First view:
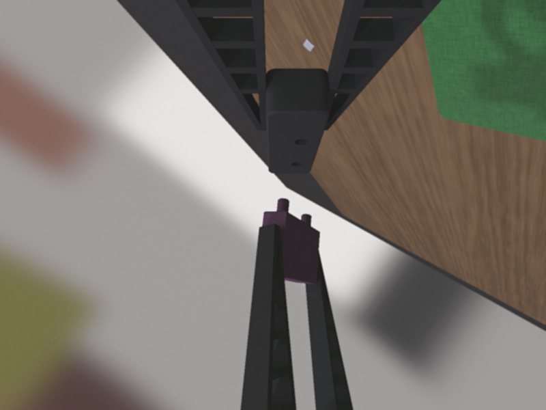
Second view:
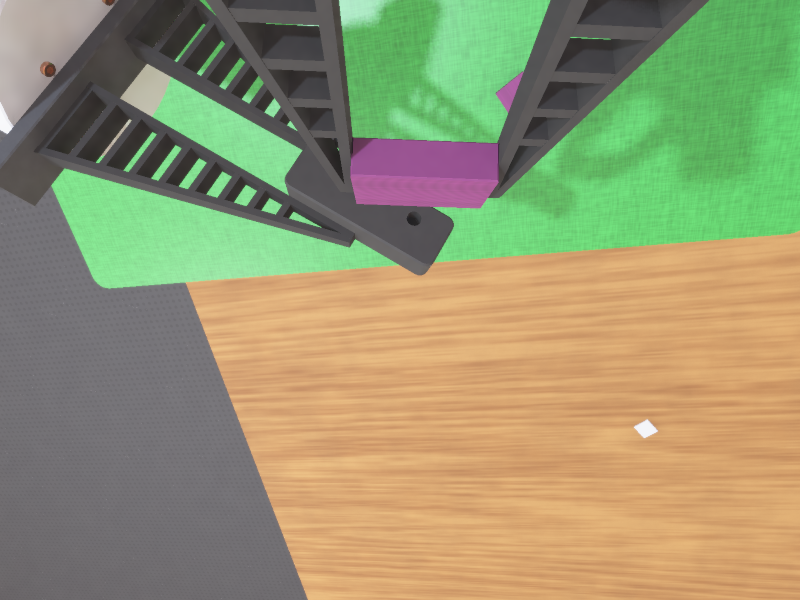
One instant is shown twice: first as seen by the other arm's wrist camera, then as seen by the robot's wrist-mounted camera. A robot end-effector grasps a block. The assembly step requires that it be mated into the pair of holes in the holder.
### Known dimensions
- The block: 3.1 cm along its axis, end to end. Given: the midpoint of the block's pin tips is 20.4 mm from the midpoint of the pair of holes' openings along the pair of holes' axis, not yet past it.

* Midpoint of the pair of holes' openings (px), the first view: (298, 154)
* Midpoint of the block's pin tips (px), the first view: (296, 207)
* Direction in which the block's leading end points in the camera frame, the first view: [0.11, -0.96, 0.26]
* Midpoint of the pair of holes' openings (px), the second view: (384, 201)
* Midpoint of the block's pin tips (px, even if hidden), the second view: (417, 196)
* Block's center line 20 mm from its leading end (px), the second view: (422, 174)
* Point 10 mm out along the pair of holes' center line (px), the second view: (386, 190)
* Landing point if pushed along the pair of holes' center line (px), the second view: (409, 218)
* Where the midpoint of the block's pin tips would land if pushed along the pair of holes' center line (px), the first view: (295, 163)

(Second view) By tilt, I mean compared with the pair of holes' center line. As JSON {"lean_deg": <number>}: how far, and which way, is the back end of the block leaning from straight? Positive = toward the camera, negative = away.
{"lean_deg": 5}

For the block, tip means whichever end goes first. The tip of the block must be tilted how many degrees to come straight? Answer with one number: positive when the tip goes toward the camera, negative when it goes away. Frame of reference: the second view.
+5°

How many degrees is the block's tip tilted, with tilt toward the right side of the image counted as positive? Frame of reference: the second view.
3°

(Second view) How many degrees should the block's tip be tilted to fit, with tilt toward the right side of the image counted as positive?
-3°

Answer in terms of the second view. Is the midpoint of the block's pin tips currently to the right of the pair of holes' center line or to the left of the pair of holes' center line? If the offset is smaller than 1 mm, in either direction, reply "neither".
Right

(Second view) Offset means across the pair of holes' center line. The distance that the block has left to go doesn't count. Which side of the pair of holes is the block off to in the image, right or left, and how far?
Right, 10.1 mm

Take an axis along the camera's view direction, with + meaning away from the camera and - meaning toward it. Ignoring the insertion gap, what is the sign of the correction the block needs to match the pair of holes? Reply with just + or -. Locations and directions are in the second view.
+

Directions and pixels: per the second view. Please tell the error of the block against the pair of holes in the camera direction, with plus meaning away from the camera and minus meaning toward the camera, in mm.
-3.4 mm

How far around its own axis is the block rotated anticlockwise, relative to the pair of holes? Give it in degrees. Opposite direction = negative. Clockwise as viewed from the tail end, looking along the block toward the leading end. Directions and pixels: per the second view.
+28

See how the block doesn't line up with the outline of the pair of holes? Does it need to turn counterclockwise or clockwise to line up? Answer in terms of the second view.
clockwise

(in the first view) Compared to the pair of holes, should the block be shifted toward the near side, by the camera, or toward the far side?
Toward the near side, 10.6 mm.

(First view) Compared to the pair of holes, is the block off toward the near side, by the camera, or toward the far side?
Toward the far side, 10.6 mm.

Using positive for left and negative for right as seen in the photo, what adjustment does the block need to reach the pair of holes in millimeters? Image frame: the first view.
-1.6 mm

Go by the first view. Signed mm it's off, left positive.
1.6 mm
